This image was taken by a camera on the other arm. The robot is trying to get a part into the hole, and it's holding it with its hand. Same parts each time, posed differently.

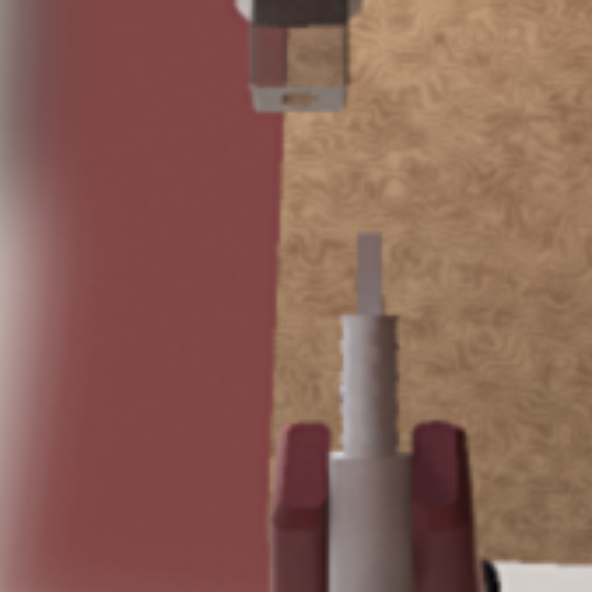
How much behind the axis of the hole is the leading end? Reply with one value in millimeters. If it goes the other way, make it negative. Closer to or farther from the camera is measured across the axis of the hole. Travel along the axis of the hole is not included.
0.4

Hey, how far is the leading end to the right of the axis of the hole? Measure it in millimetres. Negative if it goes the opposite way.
5.6

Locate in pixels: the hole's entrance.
[299, 100]

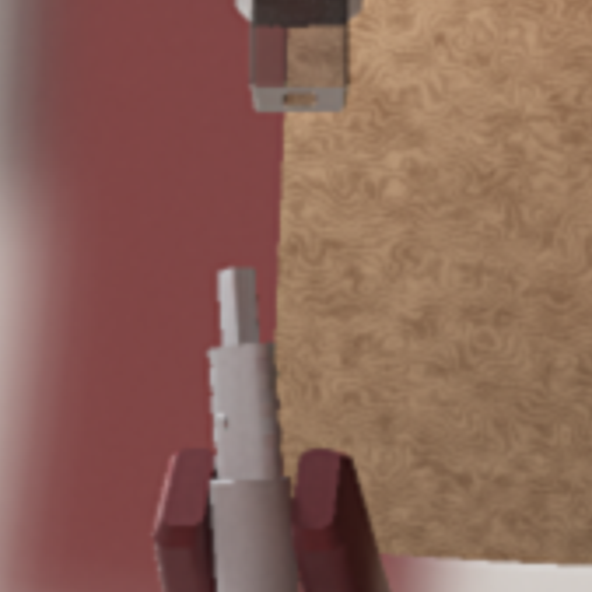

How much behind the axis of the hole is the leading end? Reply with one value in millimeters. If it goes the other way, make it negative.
7.4

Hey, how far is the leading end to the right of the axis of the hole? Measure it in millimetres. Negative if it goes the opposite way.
-5.4

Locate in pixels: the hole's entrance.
[299, 100]
